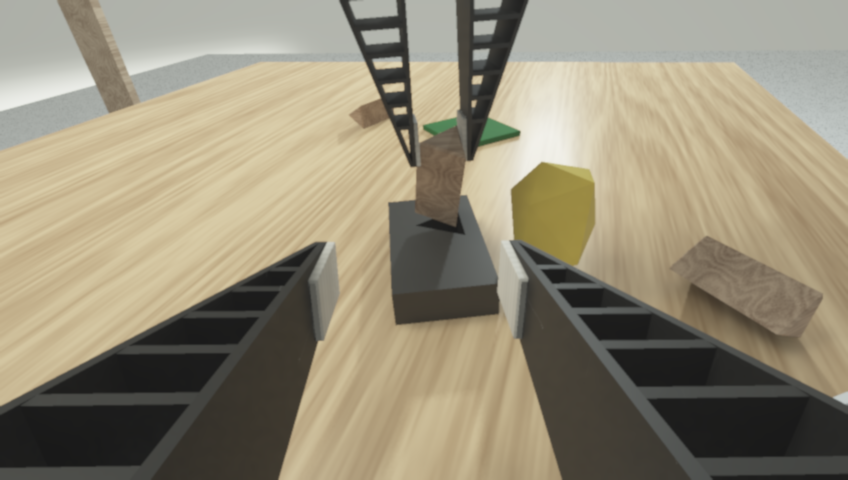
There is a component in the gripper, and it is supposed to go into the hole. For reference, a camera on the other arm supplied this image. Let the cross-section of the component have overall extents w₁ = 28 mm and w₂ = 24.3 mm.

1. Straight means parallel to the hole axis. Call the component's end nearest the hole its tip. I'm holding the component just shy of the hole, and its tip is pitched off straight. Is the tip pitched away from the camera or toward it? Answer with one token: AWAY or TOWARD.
AWAY
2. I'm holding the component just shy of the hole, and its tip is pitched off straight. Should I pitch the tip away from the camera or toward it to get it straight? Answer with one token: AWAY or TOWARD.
TOWARD
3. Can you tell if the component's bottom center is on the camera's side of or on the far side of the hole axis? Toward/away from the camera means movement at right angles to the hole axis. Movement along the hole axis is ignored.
Far side
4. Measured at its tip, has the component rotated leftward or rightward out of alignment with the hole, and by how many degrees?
Leftward, 5.8°
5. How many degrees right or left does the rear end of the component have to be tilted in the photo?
5.8° left.
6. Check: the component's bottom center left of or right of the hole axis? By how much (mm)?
Left, 3.8 mm
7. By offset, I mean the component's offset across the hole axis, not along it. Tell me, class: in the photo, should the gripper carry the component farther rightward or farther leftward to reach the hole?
It should carry it farther rightward.
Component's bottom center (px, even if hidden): (439, 211)
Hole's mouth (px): (445, 222)
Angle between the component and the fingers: 20.7 degrees
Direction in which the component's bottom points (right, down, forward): [-0.04, 0.60, 0.80]
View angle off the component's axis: 40.9 degrees
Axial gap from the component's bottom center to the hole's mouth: 6.3 mm
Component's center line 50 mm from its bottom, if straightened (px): (436, 137)
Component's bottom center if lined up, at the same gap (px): (445, 214)
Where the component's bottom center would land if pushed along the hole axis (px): (440, 220)
